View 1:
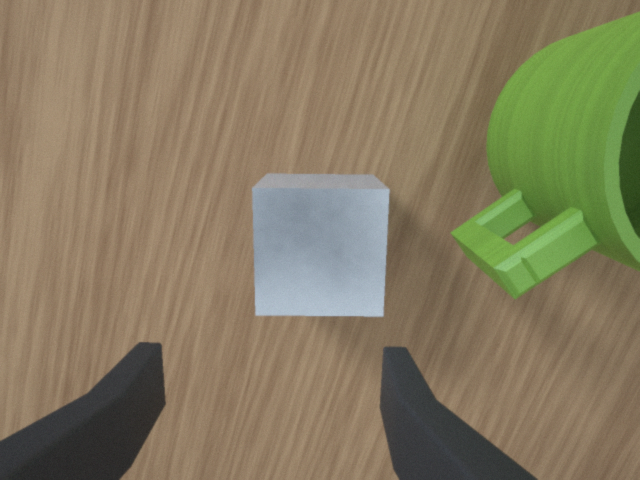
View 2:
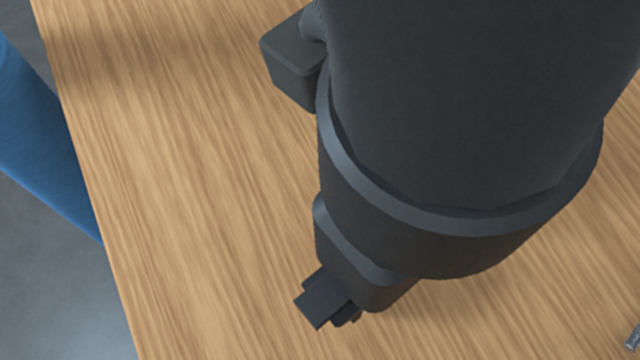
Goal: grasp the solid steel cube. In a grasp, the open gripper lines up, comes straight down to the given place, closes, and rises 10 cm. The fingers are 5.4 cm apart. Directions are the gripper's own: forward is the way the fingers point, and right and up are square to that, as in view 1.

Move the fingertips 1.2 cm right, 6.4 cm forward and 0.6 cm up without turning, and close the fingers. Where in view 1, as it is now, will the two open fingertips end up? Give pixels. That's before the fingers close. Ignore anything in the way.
(251, 270) and (391, 273)

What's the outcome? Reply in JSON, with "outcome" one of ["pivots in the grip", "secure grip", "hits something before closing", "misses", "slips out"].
{"outcome": "secure grip"}
